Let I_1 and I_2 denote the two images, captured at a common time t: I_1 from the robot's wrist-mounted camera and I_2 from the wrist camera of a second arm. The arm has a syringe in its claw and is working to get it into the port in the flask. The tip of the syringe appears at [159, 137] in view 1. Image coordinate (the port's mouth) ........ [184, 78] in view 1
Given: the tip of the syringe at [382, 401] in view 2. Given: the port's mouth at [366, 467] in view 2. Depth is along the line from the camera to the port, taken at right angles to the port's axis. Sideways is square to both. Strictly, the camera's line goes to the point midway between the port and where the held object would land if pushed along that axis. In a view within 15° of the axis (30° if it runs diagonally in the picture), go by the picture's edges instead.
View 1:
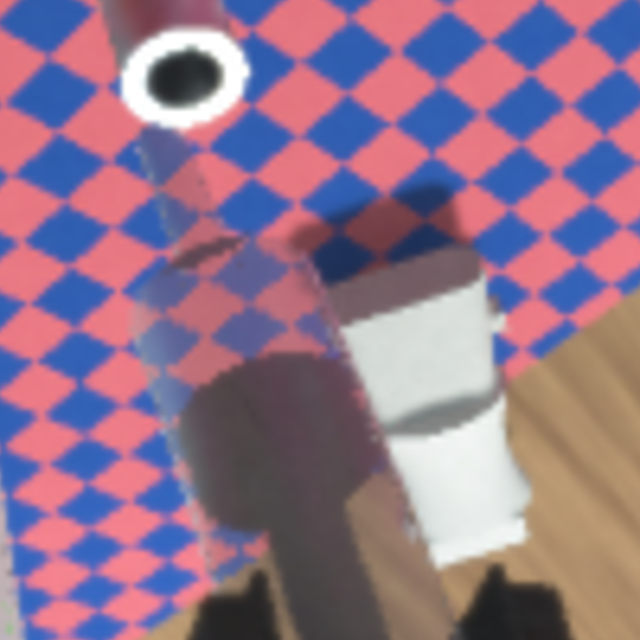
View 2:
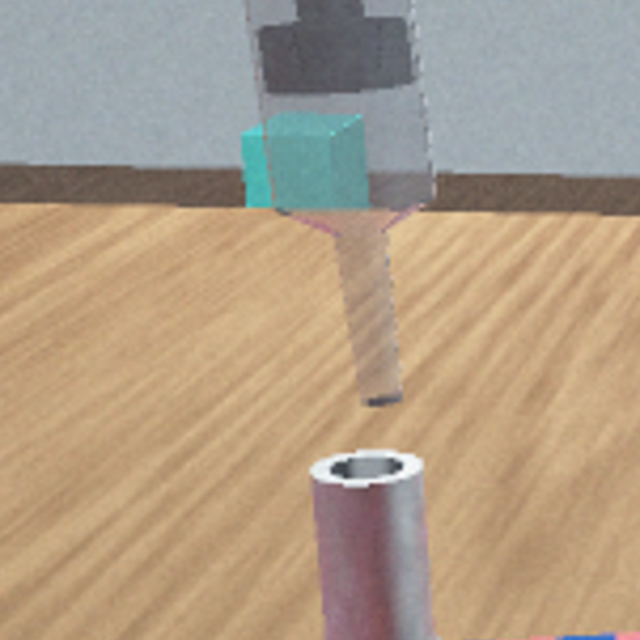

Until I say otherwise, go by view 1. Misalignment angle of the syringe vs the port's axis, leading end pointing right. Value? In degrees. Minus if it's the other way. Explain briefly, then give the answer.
Leading end at [159, 137]
50 mm back along its center line: [334, 608]
If it were straight, that would be at [283, 618]
The difference has a component of 51.6 px right
At about 13.88 px/mm, that's 51.6 / 13.88 = 3.7 mm
Its rear end leans asin(3.7 / 50) = 4° that way, so its leading end points left
=> -4
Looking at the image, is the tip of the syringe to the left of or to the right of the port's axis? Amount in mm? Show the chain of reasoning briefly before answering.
Leading end at [159, 137], port at [184, 78]
Gap along the axis ≈ 8.1 mm
Pushed straight in, it lands at [141, 78]
Its miss has a component of 40.8 px left
Scale that way ≈ 10.87 px/mm
Offset = 40.8 / 10.87 = 3.8 mm
=> Left, 3.8 mm
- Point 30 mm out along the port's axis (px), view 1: [257, 321]
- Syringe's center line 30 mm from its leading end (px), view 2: [343, 106]
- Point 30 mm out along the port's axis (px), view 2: [344, 183]
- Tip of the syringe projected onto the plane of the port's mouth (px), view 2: [387, 476]
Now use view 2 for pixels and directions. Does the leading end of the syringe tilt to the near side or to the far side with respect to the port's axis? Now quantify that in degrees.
Near side, 3°
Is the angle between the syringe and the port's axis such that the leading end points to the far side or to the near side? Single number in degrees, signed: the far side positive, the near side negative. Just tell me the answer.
-3
